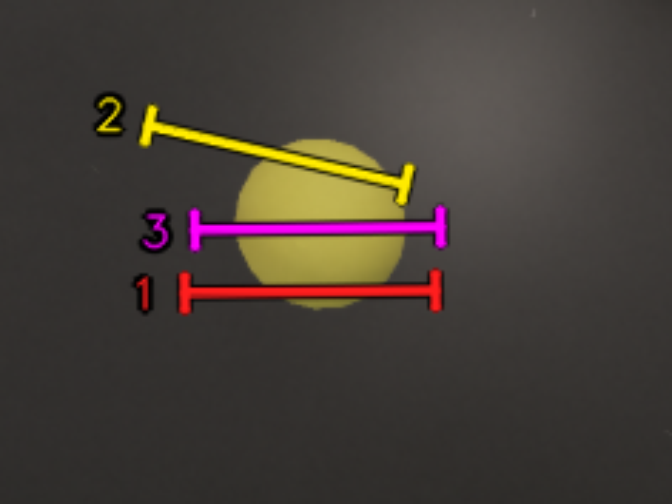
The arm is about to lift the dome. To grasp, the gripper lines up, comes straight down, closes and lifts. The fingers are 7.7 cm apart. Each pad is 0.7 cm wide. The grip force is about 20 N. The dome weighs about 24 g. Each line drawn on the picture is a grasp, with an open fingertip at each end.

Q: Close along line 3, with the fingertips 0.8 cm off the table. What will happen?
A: It's held firmly, and lifts cleanly.
